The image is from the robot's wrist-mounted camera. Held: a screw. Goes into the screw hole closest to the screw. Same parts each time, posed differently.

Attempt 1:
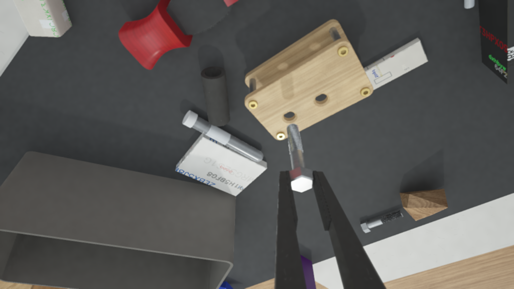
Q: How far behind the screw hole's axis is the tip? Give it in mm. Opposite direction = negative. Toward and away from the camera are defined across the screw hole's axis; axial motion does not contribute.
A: -4
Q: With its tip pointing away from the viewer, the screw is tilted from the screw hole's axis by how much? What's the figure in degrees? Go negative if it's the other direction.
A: 0.0
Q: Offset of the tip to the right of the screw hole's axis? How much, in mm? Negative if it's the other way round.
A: 1
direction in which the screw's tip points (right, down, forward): [-0.01, -0.69, 0.73]

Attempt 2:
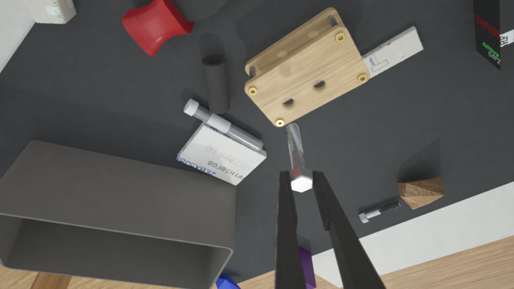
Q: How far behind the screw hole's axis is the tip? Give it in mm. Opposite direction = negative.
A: 0
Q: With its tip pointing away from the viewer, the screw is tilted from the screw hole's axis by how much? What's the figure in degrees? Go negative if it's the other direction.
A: 0.0
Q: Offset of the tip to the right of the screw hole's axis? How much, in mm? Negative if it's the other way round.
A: 0
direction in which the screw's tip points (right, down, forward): [-0.01, -0.69, 0.73]

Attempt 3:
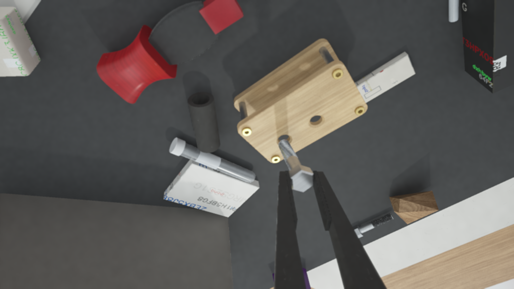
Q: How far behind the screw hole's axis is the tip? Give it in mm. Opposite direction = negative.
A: 2
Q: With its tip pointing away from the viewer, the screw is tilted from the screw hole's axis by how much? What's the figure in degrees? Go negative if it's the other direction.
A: 17.8
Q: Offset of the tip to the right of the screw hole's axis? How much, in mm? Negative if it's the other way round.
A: -1
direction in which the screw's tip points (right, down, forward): [-0.13, -0.42, 0.90]
